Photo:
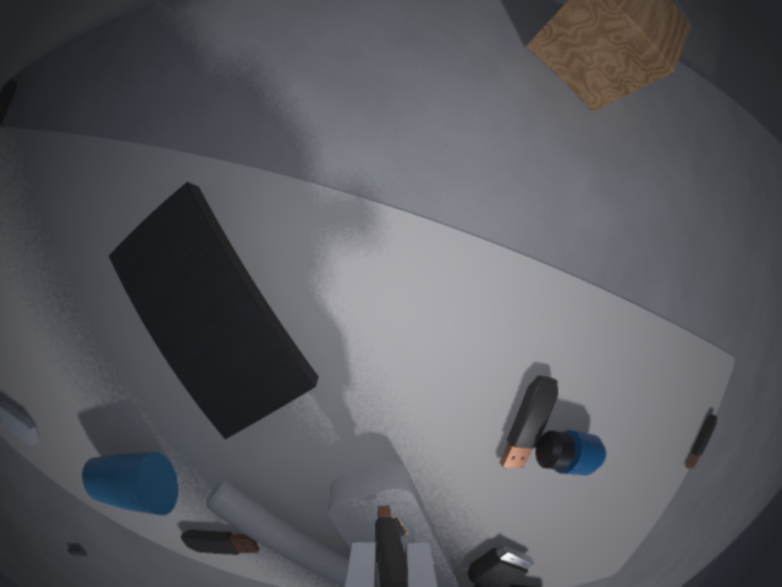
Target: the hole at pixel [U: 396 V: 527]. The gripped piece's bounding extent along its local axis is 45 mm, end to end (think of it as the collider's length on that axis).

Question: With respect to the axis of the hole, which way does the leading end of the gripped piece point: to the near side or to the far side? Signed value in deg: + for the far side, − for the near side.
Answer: +17

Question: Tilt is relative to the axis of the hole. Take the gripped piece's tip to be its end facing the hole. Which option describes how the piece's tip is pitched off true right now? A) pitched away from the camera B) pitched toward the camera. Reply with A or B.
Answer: A

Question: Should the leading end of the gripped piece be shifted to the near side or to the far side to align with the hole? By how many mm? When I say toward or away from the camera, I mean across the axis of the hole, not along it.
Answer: far side, 15.4 mm

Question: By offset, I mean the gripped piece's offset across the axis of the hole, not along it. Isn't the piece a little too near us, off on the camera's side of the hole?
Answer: Yes

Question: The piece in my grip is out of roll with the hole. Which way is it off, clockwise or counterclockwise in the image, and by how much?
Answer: Clockwise, by 20°.

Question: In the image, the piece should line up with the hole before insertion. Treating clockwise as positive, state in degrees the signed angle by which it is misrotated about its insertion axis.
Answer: +20°
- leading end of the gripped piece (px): [383, 518]
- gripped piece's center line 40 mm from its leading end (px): [394, 582]
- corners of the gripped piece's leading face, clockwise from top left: [377, 505], [389, 504], [389, 530], [378, 531]
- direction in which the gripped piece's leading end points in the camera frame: [-0.09, 0.17, 0.98]
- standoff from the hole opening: 8.1 mm
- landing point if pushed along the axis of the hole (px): [381, 504]
